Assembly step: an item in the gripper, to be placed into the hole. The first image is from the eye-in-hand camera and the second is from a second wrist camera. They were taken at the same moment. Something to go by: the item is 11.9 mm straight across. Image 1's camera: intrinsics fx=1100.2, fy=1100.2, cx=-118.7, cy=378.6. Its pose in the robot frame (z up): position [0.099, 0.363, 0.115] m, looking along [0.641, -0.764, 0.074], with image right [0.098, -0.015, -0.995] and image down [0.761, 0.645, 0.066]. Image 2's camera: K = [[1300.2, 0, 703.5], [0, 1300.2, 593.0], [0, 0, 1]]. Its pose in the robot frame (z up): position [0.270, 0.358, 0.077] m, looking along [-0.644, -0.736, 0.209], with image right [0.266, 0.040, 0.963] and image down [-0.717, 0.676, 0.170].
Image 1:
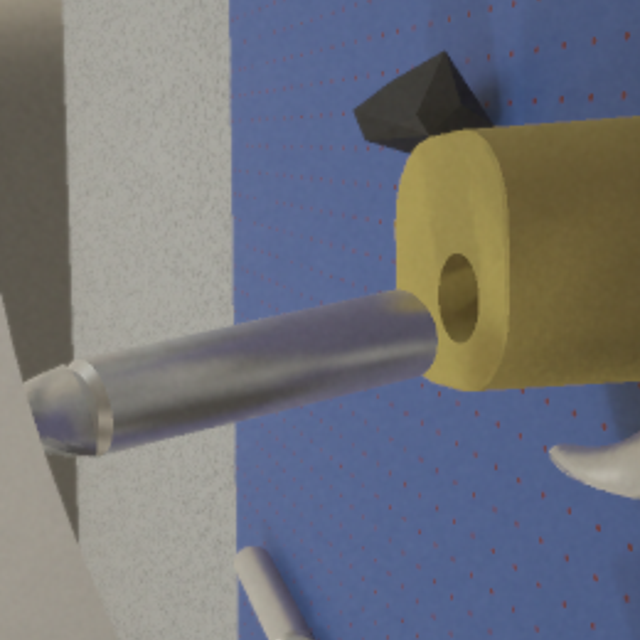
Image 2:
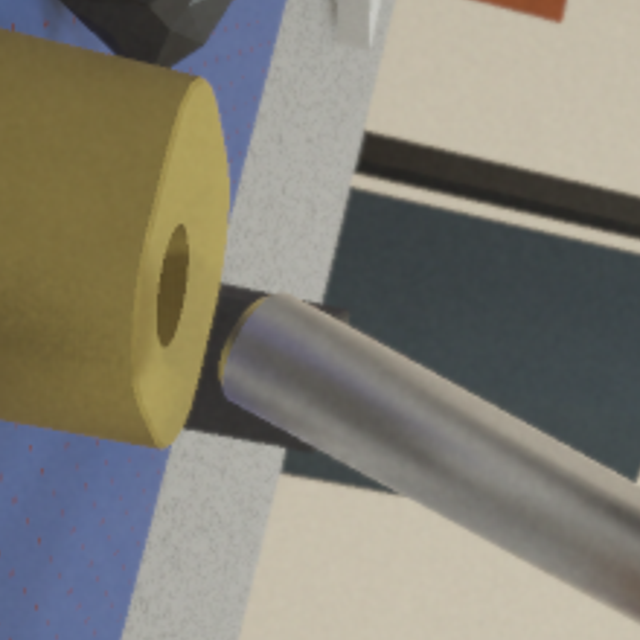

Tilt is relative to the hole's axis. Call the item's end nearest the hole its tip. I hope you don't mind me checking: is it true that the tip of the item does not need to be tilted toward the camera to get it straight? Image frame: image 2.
No

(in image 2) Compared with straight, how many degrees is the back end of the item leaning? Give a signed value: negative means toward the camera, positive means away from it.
-14°

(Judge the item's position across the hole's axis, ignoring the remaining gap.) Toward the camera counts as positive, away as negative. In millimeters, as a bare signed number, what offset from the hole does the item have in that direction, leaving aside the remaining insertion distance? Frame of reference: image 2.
6

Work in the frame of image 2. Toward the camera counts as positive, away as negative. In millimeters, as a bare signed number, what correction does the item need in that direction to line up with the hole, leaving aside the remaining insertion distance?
-6

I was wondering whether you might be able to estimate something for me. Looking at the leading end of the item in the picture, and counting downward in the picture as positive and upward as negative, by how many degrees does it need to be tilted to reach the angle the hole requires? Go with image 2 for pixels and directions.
+17°

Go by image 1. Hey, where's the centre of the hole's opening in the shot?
(457,298)

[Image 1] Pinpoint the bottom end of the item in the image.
(409,332)

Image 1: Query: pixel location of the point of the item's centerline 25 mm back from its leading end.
(249,370)

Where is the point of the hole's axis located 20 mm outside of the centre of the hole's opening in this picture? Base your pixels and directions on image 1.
(307,308)

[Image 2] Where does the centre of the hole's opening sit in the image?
(173,286)

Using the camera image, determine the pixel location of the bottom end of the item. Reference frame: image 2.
(248,341)

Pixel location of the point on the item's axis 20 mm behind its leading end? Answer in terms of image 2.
(429,440)

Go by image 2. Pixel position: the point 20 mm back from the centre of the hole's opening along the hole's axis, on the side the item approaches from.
(376,329)

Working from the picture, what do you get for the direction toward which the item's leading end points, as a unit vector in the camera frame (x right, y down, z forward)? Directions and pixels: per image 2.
[-0.88, -0.48, -0.01]

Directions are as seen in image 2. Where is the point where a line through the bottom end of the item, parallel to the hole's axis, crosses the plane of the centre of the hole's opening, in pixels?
(155,322)

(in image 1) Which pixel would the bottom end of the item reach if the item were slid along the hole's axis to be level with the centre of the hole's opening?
(477,327)

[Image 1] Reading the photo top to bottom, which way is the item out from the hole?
Toward the bottom
